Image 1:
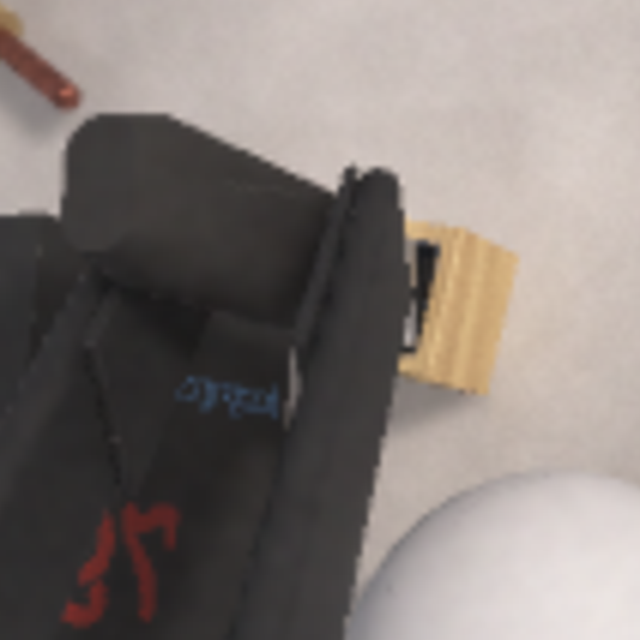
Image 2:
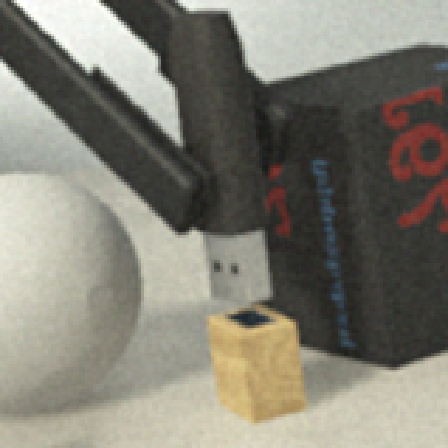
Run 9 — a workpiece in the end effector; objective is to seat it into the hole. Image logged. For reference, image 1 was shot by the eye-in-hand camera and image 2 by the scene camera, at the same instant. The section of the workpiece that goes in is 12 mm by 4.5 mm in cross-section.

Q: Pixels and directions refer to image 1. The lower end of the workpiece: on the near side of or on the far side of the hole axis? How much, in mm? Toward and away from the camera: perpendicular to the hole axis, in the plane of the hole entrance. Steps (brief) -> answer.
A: Image 1: tip at [396, 293], hole at [407, 296]
Image 2: tip at [241, 297], hole at [250, 318]
Let g be the gap along the axis, d the offset away from image 1's camera, and s the offset downward in image 1
s ≈ 0.2 mm
In image 1 it looks 1.2 mm out along the axis: 0.5 g + 0.87 d = 1.2
In image 2 it looks 3.7 mm out along the axis: 0.97 g + 0.04 d + 0.24 s = 3.7
Solving: g = 3.8 mm, d = -0.8 mm
Answer: Near side, 0.8 mm
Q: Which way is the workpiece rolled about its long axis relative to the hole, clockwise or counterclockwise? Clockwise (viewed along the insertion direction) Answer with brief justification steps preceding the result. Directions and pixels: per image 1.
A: Across its tip, its midline runs from [396, 240] to [396, 348]
Matched to the hole, that would run from [409, 240] to [383, 347]
So it's rolled about 15° counterclockwise
Answer: Counterclockwise
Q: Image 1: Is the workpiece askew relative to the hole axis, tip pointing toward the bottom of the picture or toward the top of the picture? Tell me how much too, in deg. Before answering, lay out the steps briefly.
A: Tip at [396, 293]
30 mm back along its center line: [237, 234]
If it were straight, that would be at [237, 234]
The difference has a component of 0.0 px toward the bottom of the picture
At about 11.06 px/mm, that's 0.0 / 11.06 = 0.0 mm
Its rear end leans asin(0.0 / 30) = 0° that way
Answer: 0°
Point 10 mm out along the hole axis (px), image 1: [362, 279]
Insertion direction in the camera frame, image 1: [0.35, 0.18, 0.92]
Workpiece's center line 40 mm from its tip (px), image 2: [208, 65]
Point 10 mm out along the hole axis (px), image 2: [241, 261]
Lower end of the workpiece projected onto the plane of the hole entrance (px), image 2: [245, 319]
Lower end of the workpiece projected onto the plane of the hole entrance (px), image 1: [413, 300]
